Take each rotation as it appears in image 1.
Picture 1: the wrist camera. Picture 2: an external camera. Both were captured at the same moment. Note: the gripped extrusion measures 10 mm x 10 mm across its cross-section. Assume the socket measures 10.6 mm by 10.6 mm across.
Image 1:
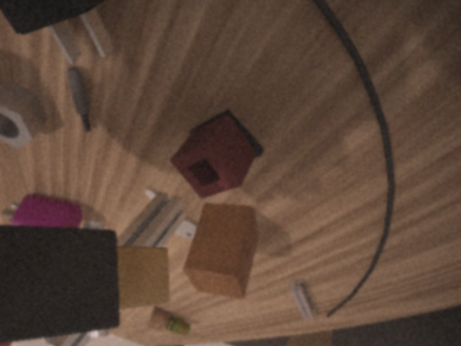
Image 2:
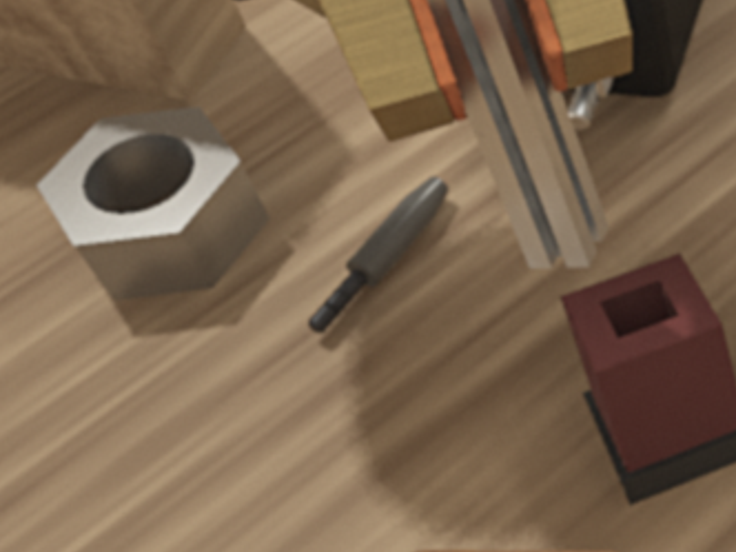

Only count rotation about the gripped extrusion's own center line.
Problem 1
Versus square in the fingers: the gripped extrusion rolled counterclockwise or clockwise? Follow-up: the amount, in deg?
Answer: 31 degrees clockwise
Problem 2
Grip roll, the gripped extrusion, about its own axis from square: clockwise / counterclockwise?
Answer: clockwise
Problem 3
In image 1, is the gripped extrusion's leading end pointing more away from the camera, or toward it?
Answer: away
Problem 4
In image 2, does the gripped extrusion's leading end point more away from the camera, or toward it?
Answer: away
